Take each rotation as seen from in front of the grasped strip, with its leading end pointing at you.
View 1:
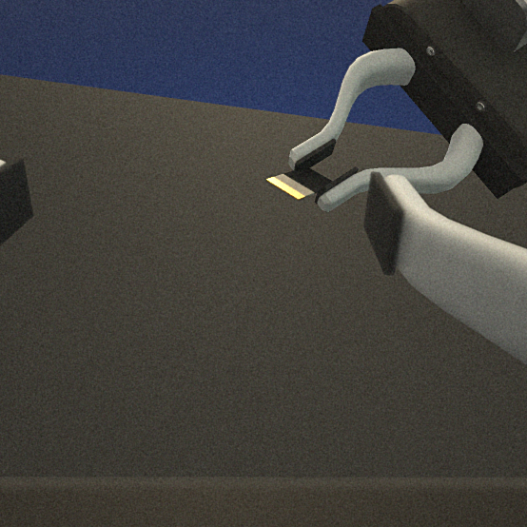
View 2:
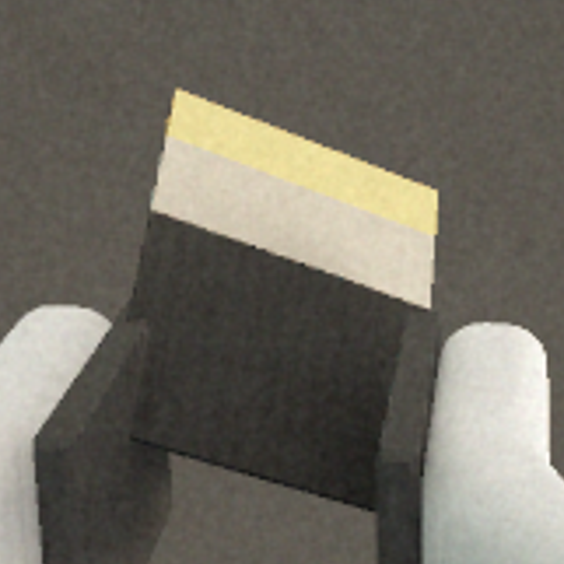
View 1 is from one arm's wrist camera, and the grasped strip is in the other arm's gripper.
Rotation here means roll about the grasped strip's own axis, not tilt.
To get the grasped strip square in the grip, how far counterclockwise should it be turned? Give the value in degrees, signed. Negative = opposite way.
-27.1

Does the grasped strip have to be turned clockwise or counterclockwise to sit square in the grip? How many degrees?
Clockwise, 27.1 deg

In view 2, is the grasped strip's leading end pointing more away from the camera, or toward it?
Away
